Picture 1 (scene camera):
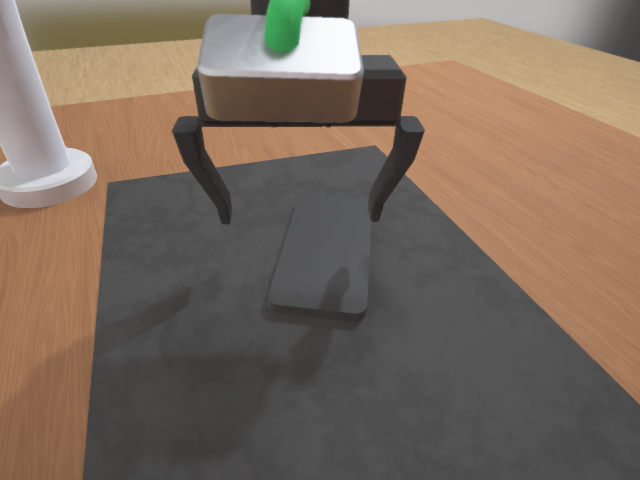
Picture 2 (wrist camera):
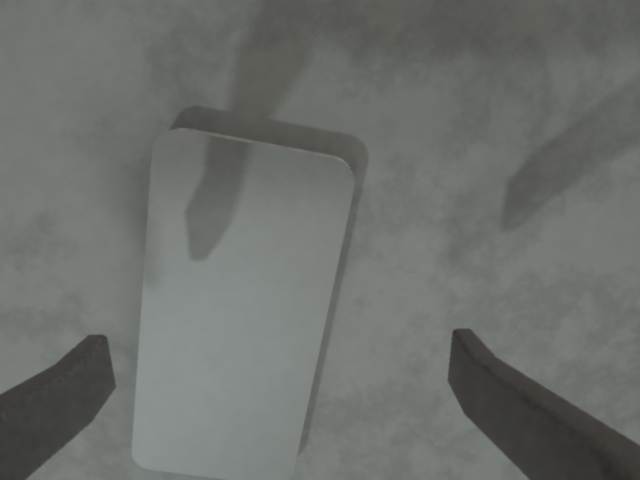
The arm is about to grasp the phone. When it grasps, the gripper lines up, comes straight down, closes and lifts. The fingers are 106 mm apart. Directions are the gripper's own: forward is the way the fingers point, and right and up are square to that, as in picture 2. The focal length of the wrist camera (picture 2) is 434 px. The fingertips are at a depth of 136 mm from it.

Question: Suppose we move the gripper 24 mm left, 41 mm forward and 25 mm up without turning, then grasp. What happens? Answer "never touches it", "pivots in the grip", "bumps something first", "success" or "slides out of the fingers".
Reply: success

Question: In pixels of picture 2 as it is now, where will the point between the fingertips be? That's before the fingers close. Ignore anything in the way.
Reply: [223, 244]

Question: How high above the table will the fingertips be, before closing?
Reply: 5 mm
